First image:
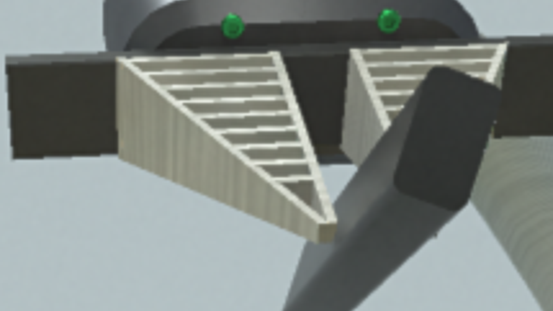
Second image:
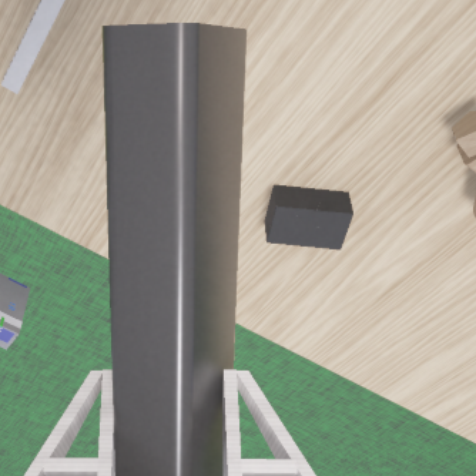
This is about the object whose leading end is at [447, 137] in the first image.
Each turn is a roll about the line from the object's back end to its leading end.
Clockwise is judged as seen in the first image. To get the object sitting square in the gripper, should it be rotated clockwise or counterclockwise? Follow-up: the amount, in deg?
23.2 deg counterclockwise
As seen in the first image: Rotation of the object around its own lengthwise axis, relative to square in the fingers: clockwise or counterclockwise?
Clockwise
